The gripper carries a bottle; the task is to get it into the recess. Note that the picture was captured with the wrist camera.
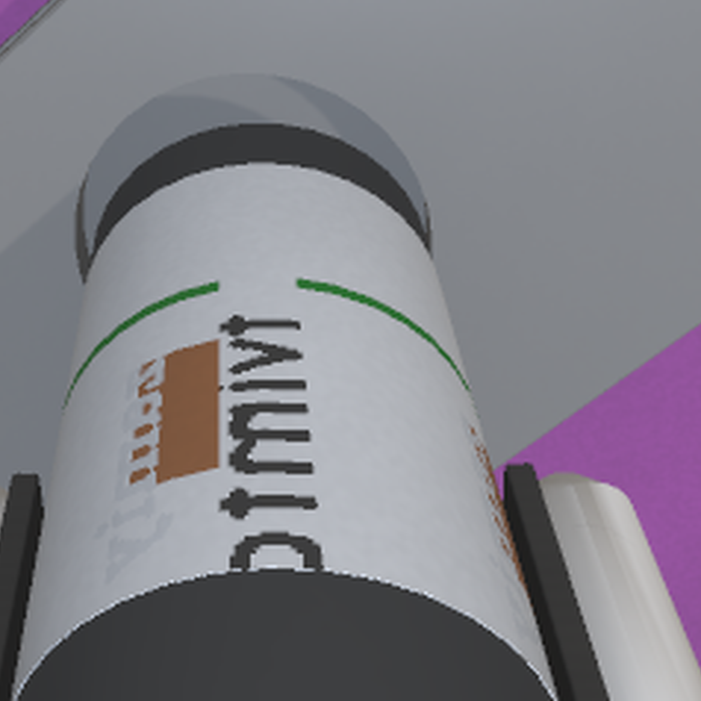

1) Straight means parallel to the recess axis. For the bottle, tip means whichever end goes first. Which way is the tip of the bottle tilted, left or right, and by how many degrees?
Left, 4 degrees
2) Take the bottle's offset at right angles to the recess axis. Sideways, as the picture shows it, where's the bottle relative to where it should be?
Too far right
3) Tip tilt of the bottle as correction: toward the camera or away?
As correction, the tip should be tilted 8° away from the camera.
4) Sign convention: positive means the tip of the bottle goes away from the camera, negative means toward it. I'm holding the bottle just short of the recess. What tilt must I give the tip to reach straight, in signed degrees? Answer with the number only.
8
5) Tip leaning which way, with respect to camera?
Toward the camera.
